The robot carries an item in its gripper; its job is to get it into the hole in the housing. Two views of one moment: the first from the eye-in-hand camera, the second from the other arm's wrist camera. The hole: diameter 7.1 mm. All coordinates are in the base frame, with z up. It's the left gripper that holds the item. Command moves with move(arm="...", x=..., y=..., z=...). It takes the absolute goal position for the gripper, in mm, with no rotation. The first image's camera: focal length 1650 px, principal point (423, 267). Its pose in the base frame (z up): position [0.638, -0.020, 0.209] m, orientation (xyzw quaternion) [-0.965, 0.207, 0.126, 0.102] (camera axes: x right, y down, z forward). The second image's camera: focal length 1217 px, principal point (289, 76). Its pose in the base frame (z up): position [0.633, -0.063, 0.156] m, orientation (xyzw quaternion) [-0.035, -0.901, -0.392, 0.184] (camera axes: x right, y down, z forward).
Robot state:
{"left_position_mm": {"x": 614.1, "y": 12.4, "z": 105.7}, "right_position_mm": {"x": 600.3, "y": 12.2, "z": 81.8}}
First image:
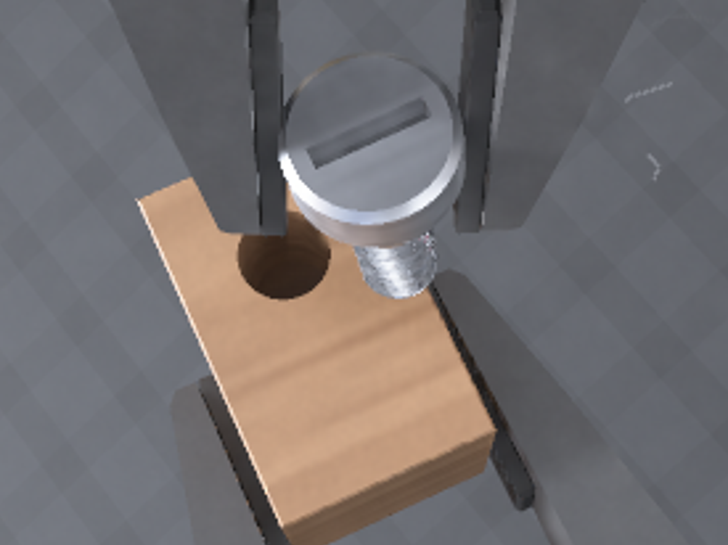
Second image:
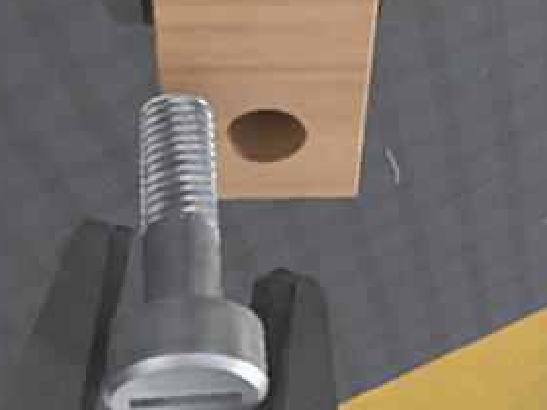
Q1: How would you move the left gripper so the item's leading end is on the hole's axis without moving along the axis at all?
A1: move(arm="left", x=606.7, y=16.6, z=108.2)
